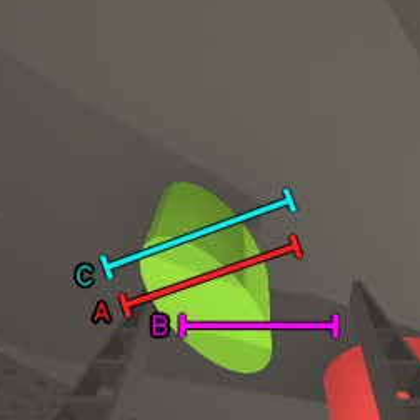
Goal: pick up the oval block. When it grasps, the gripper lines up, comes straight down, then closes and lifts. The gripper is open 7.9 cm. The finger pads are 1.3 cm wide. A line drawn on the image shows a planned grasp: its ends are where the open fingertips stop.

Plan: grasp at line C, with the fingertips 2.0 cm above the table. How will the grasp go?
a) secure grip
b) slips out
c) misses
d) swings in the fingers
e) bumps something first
a
